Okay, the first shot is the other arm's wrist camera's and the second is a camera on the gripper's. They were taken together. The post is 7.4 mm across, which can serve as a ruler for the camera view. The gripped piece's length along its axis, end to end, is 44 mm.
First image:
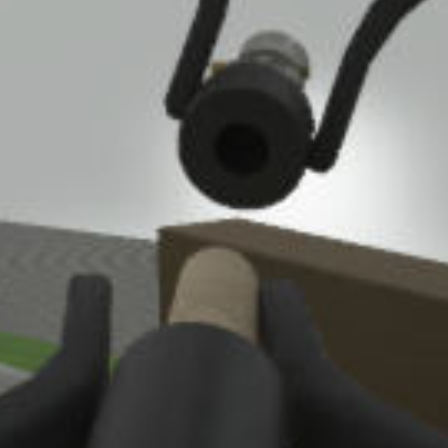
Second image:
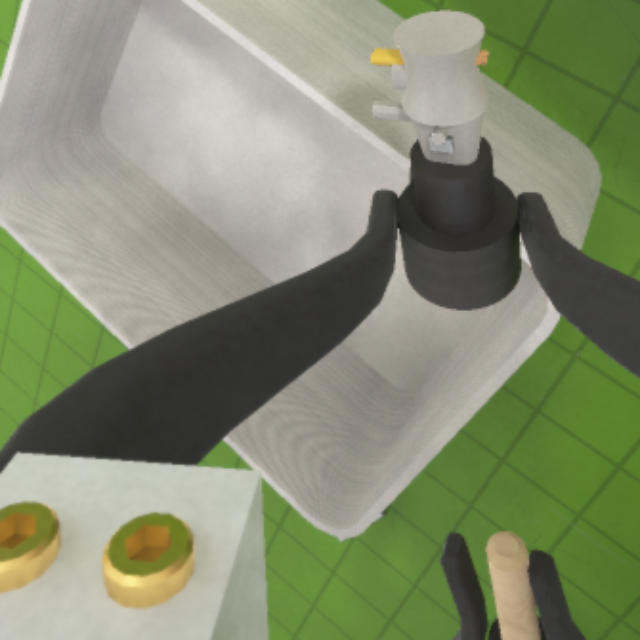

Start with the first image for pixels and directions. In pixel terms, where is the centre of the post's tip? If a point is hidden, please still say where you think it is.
(219, 280)
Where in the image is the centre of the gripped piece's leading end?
(241, 149)
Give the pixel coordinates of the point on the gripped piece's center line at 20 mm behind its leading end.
(257, 106)
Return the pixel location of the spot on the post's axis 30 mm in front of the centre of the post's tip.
(234, 194)
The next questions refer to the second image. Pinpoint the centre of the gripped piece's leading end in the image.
(462, 264)
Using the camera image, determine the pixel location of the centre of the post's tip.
(505, 545)
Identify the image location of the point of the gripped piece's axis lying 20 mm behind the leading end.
(452, 167)
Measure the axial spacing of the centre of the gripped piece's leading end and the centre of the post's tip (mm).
61.5
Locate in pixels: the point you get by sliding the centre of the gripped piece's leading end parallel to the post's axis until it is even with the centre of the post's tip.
(505, 533)
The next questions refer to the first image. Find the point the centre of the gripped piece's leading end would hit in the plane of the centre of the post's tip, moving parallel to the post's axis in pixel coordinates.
(215, 303)
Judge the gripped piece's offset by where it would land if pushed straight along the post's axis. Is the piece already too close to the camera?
No
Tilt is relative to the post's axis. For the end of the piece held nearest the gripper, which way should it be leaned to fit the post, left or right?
left
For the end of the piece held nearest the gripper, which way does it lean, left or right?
right
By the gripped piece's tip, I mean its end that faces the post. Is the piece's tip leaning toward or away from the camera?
It's leaning away from the camera.
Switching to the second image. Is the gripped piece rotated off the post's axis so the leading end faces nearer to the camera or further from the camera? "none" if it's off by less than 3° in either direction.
Further
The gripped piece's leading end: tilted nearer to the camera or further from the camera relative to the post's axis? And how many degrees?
7° further
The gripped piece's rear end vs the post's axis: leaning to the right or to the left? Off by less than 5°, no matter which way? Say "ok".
ok
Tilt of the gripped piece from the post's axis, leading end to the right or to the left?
Left
